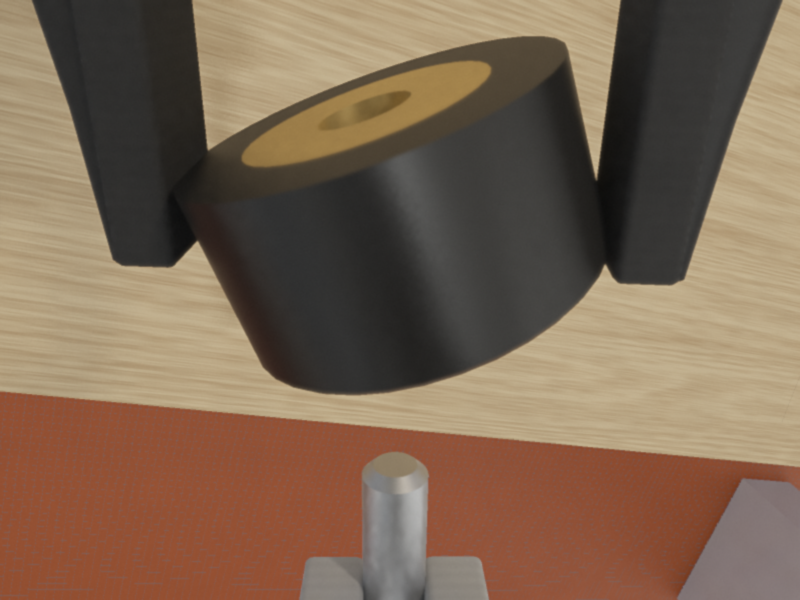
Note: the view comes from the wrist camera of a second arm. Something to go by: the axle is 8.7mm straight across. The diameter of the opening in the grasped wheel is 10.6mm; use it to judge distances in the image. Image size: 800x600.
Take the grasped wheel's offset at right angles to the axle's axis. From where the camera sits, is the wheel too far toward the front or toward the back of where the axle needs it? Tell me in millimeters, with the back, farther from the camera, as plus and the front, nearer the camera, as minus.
+1.5 mm
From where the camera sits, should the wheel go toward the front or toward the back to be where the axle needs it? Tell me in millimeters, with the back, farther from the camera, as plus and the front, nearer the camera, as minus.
-1.5 mm
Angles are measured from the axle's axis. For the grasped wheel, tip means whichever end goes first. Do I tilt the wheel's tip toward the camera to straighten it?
Yes.
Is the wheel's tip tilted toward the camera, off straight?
No.
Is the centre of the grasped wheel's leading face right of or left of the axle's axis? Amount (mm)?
right, 3.5 mm
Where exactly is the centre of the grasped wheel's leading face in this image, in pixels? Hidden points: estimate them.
(426, 283)
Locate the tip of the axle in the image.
(395, 464)
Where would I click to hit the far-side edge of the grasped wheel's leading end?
(418, 219)
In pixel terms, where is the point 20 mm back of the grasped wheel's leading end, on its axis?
(369, 126)
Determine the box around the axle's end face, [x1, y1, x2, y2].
[373, 452, 417, 477]
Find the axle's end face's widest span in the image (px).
44 px
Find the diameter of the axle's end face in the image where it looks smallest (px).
25 px
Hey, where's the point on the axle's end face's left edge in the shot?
(373, 463)
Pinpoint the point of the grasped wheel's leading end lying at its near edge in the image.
(438, 386)
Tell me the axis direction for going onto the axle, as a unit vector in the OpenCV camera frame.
[-0.01, 0.93, 0.35]
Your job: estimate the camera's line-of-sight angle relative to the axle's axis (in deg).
56 deg
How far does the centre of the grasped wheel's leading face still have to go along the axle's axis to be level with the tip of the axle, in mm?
24.6 mm
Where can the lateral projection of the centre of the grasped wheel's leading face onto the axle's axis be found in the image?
(397, 287)
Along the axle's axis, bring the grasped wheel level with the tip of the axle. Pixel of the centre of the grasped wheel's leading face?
(421, 458)
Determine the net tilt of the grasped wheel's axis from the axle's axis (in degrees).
21 deg
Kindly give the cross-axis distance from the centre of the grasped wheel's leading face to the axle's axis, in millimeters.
3.8 mm
